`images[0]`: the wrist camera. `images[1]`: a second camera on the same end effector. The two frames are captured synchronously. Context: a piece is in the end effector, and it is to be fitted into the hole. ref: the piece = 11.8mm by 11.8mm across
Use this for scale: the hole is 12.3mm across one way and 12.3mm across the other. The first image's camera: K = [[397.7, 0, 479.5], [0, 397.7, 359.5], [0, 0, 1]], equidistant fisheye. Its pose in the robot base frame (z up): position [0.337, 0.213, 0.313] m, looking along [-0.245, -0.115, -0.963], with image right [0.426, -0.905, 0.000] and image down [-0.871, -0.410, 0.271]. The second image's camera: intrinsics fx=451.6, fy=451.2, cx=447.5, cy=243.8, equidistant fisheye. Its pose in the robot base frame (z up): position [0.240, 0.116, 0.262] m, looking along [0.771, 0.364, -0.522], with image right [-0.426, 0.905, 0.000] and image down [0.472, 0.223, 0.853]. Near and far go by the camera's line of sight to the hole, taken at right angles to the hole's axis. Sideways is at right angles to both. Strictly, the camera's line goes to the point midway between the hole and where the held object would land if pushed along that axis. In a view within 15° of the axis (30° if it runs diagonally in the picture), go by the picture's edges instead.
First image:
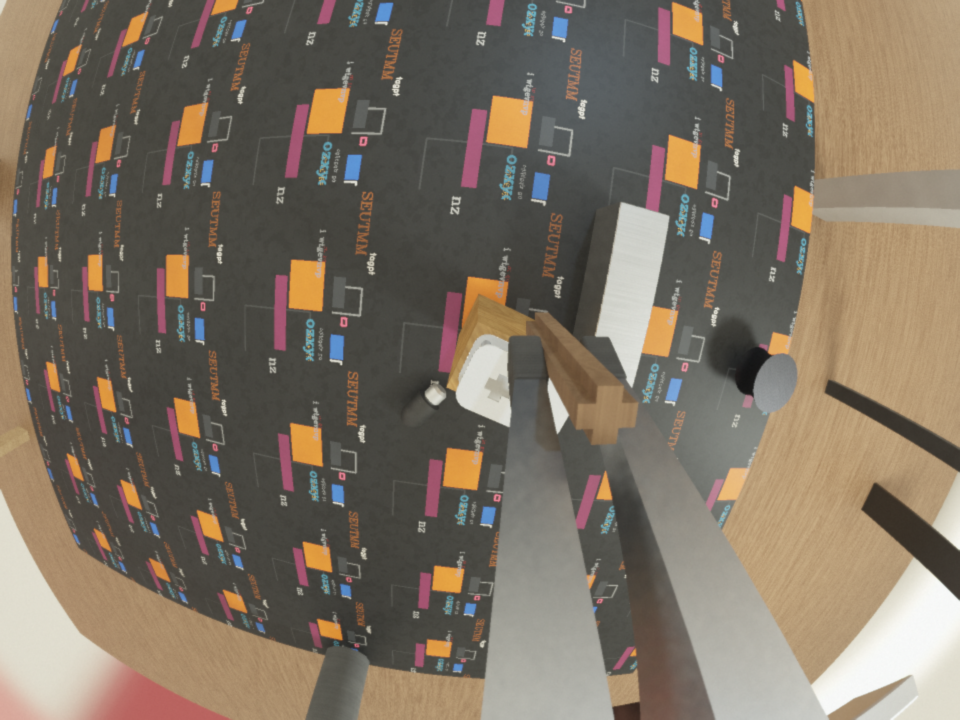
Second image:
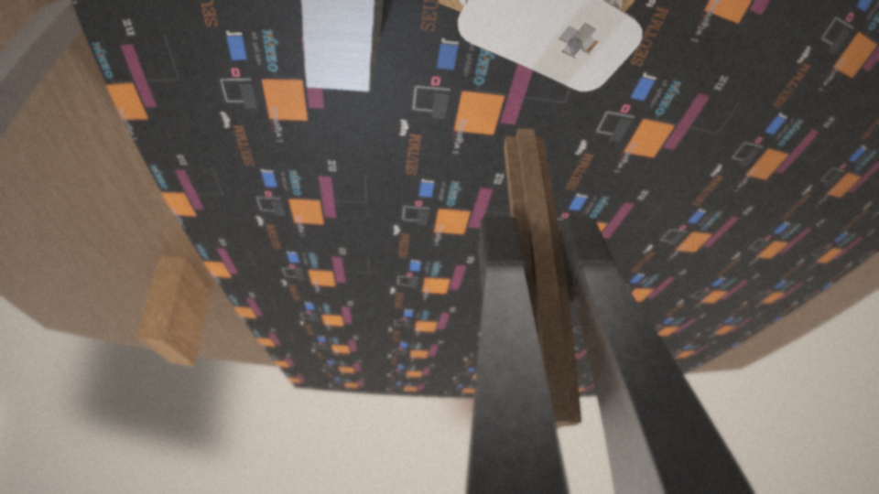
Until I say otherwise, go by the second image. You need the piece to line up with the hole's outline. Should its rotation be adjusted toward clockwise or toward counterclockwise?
It should be adjusted toward clockwise.
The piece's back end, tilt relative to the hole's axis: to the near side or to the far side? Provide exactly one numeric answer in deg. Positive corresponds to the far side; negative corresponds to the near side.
0.0
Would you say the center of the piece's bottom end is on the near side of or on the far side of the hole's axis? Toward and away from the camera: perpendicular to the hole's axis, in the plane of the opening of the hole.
far side
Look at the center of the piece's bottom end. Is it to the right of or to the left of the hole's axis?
left
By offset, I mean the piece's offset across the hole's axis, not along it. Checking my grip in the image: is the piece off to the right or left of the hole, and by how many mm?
Left, 24.4 mm
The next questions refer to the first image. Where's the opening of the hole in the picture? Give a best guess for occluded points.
(499, 388)
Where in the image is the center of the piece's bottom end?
(541, 327)
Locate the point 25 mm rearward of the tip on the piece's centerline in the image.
(552, 342)
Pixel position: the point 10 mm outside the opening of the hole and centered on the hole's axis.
(500, 396)
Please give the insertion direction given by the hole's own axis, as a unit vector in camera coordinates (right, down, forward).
[0.00, -0.27, 0.96]
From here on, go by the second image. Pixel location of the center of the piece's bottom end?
(523, 142)
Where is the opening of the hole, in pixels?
(580, 41)
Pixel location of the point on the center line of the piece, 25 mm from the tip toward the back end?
(532, 206)
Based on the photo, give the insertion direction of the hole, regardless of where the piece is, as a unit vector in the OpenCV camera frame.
[0.00, -0.85, 0.52]
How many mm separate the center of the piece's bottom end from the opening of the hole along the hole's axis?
14.2 mm
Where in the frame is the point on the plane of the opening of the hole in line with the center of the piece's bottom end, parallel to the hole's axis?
(518, 112)
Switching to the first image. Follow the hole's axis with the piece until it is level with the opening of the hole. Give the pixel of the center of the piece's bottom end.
(536, 320)
